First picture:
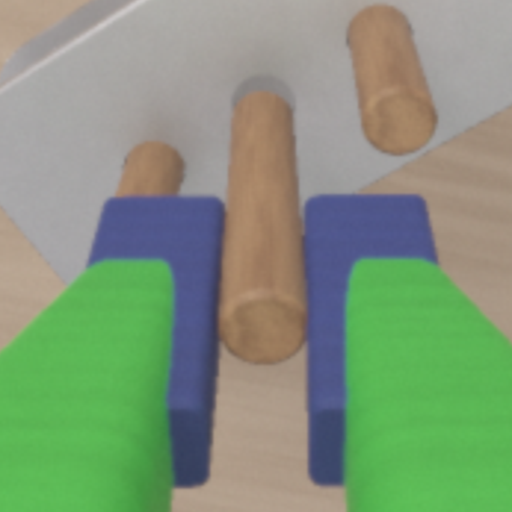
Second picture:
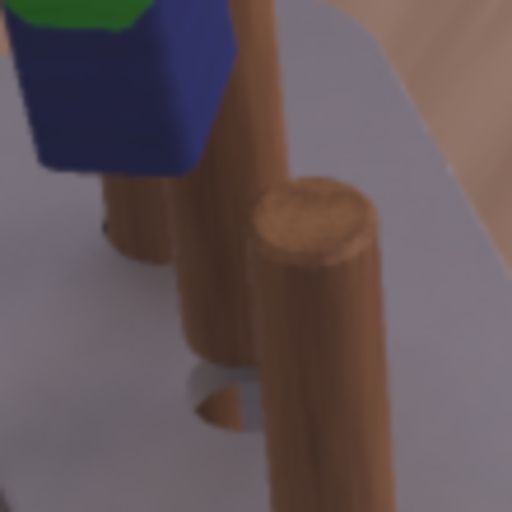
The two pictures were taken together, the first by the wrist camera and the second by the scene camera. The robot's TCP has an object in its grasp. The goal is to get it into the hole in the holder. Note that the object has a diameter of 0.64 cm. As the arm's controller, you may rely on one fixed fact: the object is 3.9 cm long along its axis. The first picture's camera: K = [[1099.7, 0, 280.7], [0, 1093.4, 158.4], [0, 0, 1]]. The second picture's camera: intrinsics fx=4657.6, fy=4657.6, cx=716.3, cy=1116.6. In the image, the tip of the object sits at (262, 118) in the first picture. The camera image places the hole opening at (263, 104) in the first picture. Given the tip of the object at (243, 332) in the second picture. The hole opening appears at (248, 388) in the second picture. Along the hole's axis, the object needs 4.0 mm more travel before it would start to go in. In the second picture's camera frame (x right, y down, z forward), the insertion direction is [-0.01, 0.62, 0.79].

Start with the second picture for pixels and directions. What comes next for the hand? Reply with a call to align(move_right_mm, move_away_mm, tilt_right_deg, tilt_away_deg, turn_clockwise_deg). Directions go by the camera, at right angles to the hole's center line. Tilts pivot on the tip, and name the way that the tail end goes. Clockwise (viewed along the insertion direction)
align(0.0, 0.0, 0, 1, 0)
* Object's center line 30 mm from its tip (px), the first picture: (263, 264)
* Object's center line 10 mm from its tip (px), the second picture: (228, 188)
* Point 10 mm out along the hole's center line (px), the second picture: (235, 245)
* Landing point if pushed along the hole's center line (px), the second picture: (249, 387)
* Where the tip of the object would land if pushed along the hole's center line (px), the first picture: (263, 104)
